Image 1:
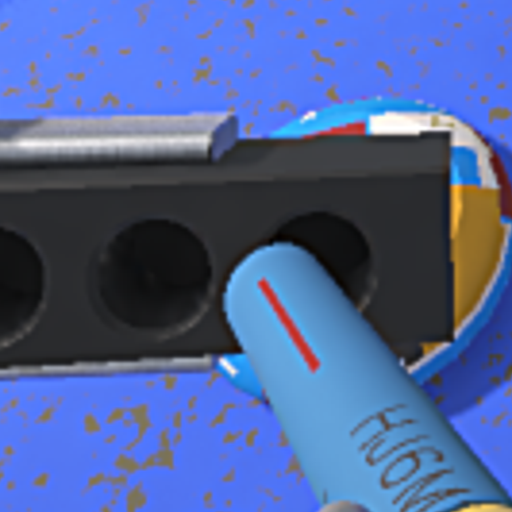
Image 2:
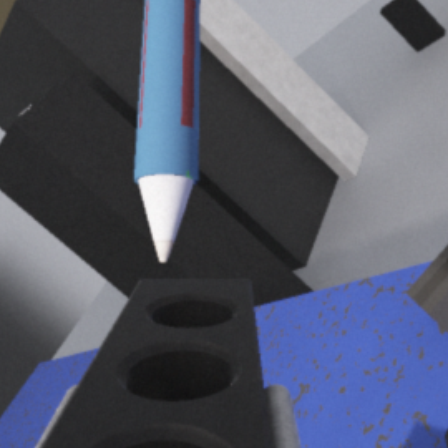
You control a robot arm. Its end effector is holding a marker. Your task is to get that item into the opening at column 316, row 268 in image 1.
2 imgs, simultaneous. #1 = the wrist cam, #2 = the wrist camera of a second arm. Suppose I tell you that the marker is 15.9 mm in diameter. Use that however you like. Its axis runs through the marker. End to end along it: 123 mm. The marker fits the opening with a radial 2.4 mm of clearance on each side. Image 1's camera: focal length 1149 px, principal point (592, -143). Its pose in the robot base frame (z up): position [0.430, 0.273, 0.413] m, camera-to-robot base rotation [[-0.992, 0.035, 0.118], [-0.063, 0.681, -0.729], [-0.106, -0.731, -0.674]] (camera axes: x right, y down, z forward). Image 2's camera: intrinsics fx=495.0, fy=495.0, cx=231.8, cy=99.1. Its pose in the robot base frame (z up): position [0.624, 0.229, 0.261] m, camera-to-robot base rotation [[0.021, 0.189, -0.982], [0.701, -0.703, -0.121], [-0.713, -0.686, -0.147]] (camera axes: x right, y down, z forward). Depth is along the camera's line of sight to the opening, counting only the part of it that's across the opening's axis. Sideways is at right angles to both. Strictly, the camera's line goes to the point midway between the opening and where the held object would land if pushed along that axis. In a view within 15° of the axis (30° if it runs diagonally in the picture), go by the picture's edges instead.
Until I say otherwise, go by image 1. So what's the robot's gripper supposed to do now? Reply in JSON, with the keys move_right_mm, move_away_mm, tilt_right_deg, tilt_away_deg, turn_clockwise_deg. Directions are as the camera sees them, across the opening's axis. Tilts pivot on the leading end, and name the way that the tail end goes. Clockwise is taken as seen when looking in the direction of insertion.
{"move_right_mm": 10.7, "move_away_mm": 2.0, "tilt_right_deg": -17, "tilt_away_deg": 9, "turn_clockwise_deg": 0}
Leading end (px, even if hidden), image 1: (255, 262)
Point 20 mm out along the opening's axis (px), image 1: (302, 306)
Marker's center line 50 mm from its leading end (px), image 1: (318, 360)
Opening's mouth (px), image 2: (192, 308)
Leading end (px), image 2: (163, 261)
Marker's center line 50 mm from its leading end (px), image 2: (170, 70)
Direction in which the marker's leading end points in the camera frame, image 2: [0.01, 0.93, -0.38]
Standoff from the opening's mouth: 14.2 mm
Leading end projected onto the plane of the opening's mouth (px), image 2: (163, 322)
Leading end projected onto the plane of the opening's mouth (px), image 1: (267, 238)
